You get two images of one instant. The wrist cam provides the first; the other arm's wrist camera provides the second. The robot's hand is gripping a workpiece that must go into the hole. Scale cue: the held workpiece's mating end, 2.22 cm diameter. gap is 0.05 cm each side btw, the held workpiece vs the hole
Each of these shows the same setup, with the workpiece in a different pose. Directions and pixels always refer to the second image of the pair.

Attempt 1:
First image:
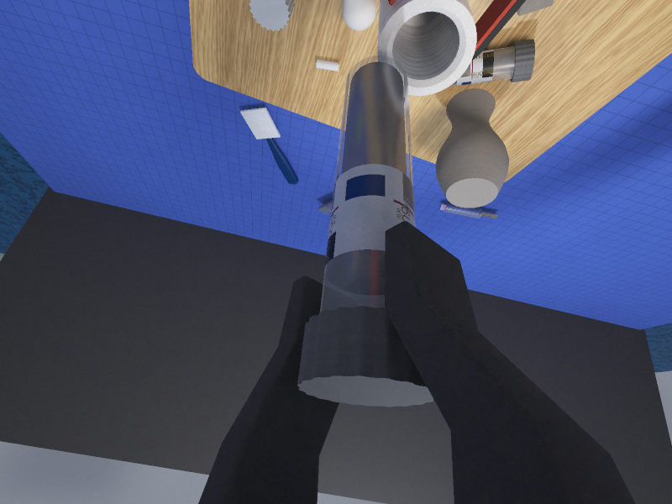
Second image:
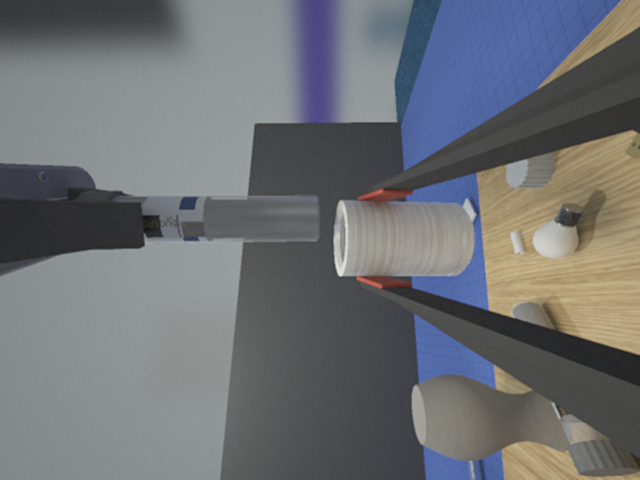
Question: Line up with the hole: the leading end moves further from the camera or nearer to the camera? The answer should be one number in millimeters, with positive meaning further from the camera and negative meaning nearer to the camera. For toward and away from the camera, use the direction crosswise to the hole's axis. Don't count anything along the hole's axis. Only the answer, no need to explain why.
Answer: -15.8

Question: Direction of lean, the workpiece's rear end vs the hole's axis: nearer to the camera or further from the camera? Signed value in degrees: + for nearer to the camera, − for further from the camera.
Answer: -1.5
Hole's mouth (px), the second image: [340, 238]
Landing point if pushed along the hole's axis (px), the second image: [334, 218]
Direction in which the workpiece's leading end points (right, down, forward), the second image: [1.00, -0.01, 0.08]

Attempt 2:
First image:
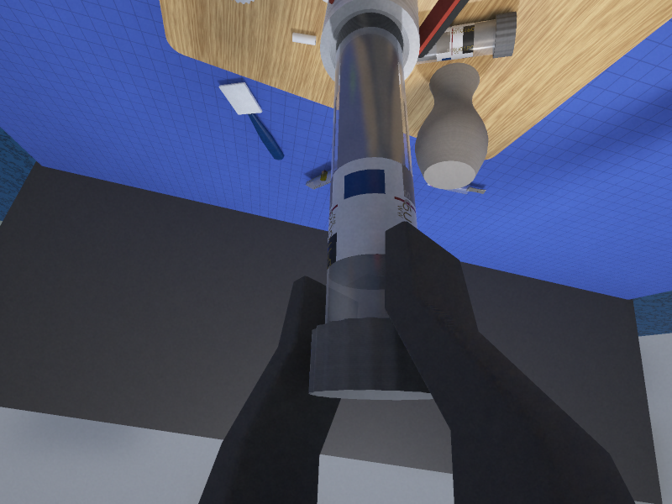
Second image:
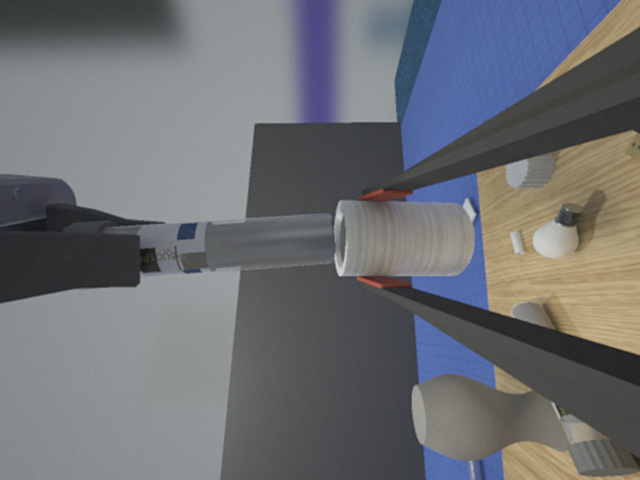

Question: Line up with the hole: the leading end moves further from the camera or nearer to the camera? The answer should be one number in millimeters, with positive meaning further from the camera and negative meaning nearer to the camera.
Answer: +0.1

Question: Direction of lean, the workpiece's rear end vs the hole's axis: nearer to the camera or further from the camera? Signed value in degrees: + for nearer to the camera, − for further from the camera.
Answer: -1.0
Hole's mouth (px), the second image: [340, 238]
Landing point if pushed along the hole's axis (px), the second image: [340, 238]
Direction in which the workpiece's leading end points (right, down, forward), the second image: [0.99, -0.07, 0.09]

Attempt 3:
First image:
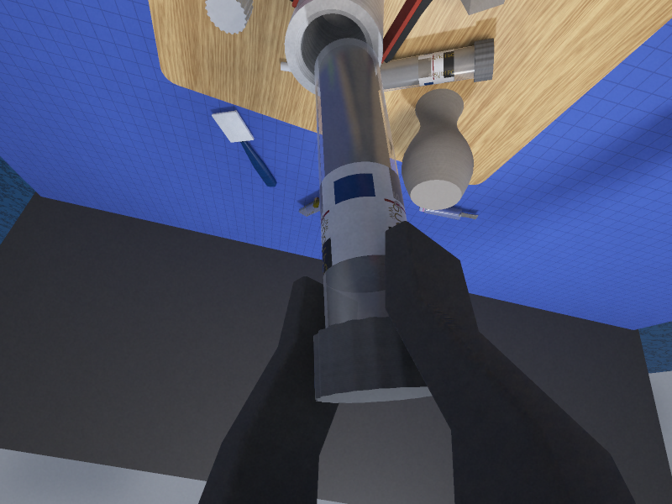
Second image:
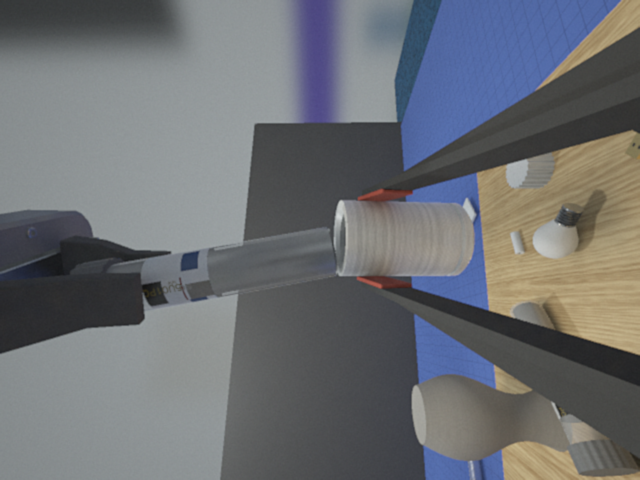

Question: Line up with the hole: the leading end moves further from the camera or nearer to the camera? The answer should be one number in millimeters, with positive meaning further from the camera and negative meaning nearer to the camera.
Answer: -0.5

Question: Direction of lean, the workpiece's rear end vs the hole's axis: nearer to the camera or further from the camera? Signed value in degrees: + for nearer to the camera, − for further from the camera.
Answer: -2.4
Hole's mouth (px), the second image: [340, 238]
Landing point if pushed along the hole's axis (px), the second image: [339, 251]
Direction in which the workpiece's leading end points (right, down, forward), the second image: [0.98, -0.18, 0.07]

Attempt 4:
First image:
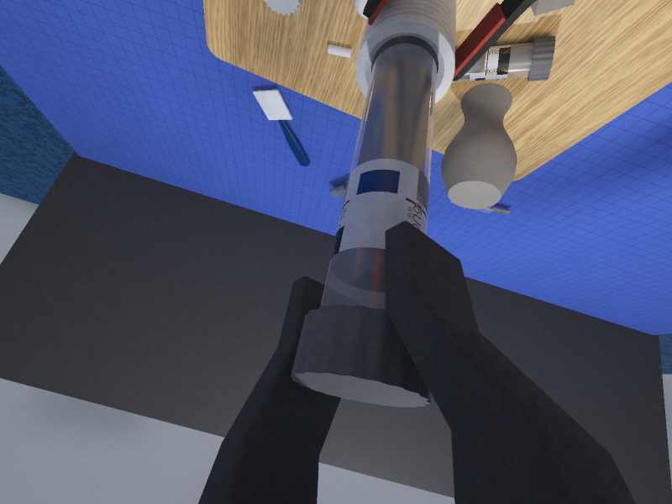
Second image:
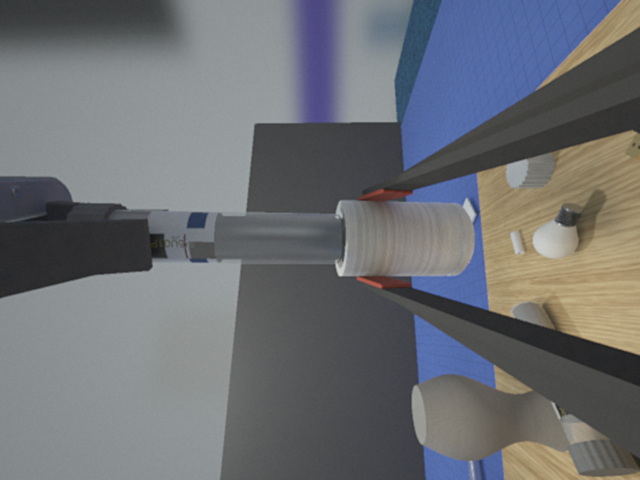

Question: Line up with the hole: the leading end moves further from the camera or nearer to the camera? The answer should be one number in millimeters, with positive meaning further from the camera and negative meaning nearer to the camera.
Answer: -0.2

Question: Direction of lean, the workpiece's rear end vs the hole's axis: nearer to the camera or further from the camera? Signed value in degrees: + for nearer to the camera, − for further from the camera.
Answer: 0.0
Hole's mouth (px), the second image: [340, 238]
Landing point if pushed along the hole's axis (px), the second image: [340, 238]
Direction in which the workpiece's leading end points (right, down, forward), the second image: [0.99, 0.01, 0.11]

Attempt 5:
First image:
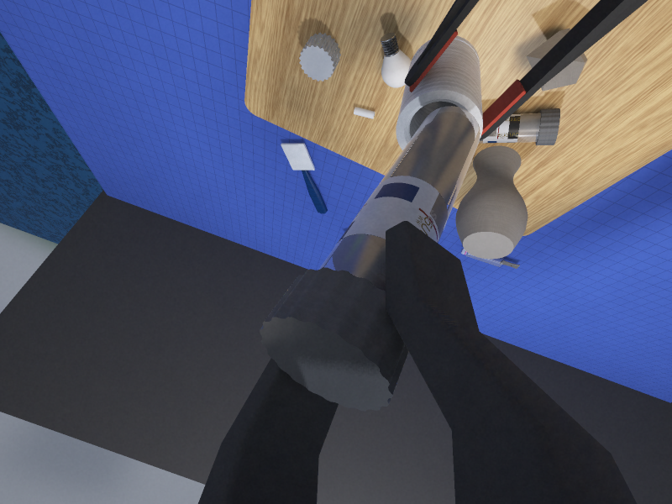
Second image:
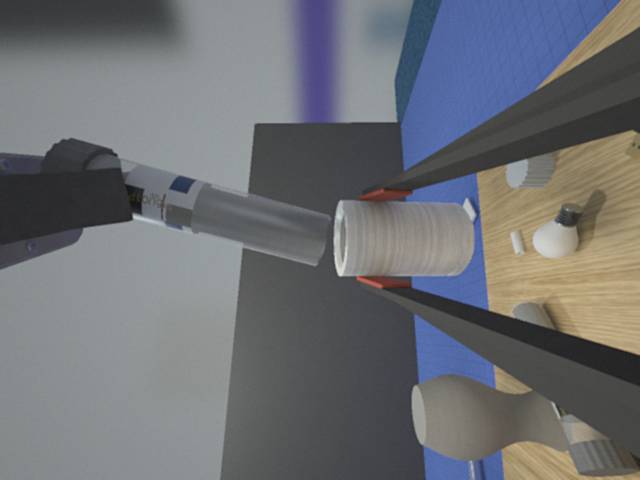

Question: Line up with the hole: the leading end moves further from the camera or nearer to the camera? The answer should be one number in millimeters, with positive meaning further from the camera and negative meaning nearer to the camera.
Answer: +5.5

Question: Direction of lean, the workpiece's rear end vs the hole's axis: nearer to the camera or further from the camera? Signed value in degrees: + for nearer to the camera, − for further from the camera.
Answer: -1.1
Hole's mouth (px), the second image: [340, 238]
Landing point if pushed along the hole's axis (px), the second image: [342, 241]
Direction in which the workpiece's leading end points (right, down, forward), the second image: [0.96, 0.26, 0.09]
